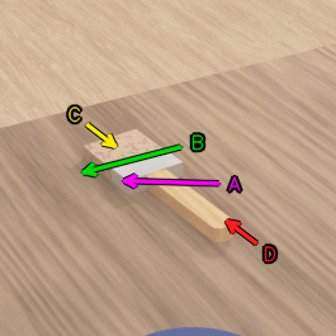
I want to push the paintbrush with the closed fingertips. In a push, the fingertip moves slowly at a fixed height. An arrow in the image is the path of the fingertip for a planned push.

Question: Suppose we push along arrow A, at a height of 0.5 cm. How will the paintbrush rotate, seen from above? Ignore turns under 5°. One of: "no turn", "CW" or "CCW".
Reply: CW
